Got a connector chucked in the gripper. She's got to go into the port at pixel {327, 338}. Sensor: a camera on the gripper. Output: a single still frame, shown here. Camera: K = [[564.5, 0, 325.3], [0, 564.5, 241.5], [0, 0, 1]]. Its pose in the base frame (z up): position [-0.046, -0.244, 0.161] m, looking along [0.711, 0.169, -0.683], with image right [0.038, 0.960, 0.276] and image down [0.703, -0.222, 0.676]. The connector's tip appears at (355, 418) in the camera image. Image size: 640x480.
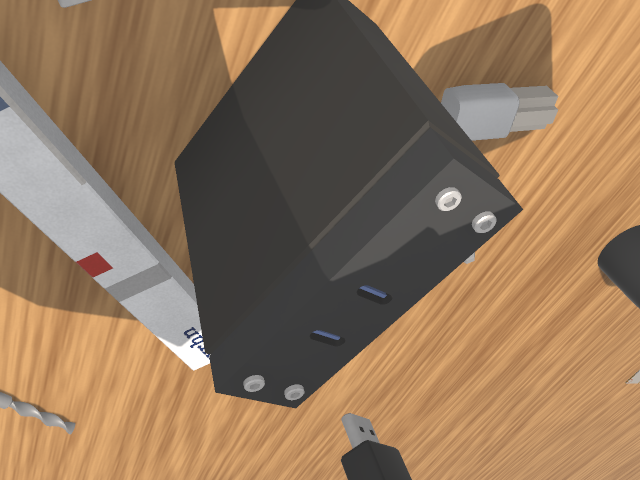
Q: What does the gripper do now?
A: Tilt the connector's rear end 3 degrees left and 2 degrees closer to the camera, pivoting on its leading end. Twist it 10 degrees counterclockwise, as seen from its rear end. Shift the connector 13 mm closer to the camera. Then push it straight in.
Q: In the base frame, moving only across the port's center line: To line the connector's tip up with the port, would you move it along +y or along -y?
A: -y
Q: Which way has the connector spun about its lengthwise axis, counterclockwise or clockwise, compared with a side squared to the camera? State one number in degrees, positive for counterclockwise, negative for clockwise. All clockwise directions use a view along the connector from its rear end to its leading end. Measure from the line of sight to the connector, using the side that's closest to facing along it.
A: +26
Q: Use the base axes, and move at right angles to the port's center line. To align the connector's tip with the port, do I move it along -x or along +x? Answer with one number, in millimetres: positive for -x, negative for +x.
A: +12
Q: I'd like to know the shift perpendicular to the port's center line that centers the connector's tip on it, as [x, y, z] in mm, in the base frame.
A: [-12.4, -1.9, 0.0]
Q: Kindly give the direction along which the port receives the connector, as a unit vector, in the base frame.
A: [0.00, 0.00, -1.00]
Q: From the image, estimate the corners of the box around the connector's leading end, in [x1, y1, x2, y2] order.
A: [340, 412, 369, 424]
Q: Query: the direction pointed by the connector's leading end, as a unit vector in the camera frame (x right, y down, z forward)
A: [-0.33, -0.68, 0.65]
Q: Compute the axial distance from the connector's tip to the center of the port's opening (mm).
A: 11
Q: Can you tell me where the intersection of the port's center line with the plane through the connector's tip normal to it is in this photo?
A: (345, 387)
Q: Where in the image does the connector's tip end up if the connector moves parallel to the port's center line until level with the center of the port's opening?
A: (338, 371)
